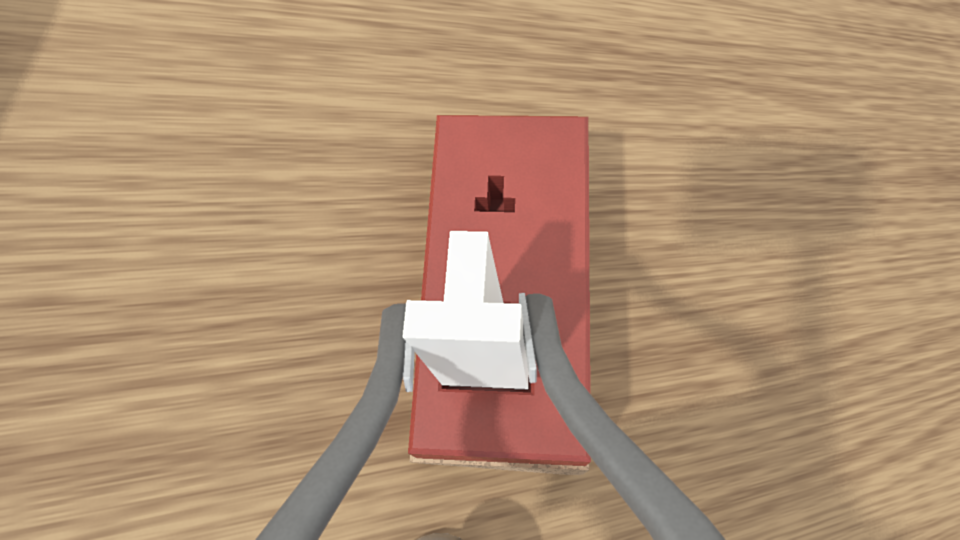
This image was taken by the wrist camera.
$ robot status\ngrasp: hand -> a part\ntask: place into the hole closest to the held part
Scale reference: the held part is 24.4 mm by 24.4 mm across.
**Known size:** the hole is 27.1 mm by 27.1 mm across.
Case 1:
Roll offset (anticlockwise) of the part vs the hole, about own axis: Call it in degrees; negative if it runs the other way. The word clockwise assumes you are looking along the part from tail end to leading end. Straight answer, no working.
-1
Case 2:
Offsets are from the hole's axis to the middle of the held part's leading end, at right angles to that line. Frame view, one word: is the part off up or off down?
down
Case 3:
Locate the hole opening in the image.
[488, 346]
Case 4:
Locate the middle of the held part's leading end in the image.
[487, 344]
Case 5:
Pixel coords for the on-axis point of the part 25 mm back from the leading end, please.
[478, 320]
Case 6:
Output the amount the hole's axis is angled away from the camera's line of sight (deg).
14
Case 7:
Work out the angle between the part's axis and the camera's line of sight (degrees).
15
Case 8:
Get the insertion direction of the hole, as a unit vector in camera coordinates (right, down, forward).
[0.06, 0.35, 0.94]
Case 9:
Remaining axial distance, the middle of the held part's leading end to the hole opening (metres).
Hard to tell from nearly end-on: roughly 0.0000 to 0.0140 m. A side view would help.
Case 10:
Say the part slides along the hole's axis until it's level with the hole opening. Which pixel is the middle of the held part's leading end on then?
[489, 353]
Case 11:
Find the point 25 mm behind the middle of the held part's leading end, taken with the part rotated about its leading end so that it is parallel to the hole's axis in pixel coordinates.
[482, 321]
